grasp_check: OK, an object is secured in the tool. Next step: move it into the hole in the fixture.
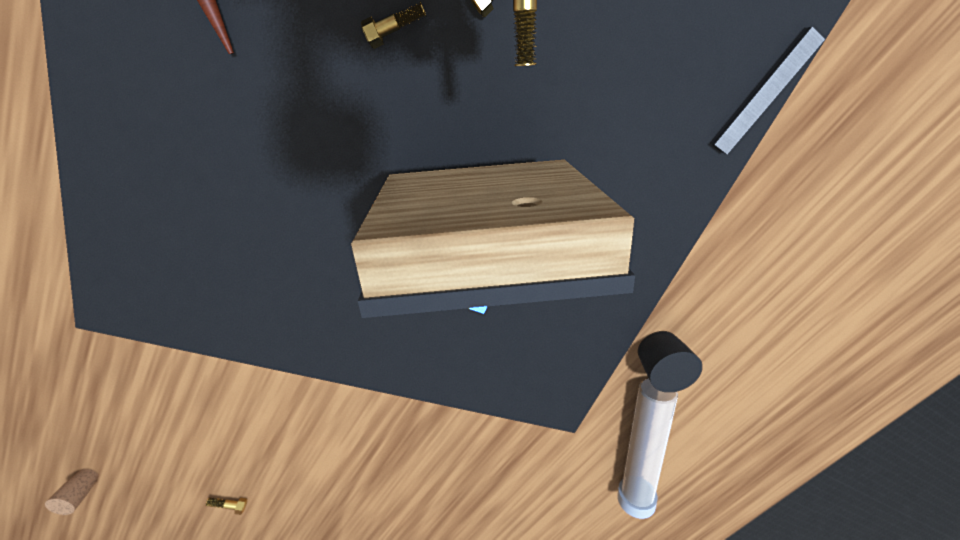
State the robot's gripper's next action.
It's lined up and straight, so slide it straight in.
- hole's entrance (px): (527, 202)
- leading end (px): (525, 65)
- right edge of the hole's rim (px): (538, 201)
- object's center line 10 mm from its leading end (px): (525, 20)
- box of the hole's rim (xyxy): [516, 198, 537, 205]
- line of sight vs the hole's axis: 72 degrees
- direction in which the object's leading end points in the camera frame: [0.06, 0.88, 0.46]
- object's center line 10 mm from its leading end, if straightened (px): (524, 20)
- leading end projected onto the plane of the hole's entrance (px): (527, 202)
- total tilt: 0 degrees
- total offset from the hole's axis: 0.1 mm
